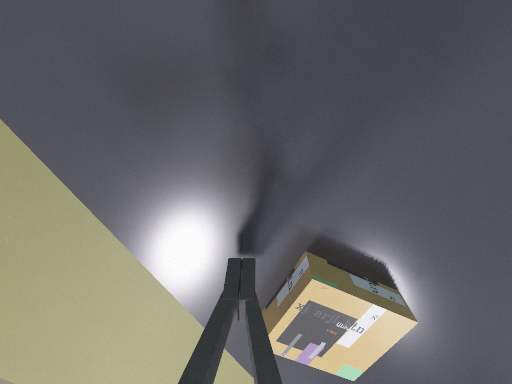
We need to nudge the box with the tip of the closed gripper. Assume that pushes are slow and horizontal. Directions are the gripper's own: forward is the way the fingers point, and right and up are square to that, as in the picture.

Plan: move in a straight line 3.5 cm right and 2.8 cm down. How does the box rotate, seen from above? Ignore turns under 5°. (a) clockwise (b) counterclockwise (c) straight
c

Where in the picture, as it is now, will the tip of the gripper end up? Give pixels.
(296, 302)

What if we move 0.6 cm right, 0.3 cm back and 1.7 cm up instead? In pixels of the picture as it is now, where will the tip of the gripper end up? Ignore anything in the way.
(252, 248)

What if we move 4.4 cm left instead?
(170, 267)

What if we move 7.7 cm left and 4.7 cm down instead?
(131, 320)
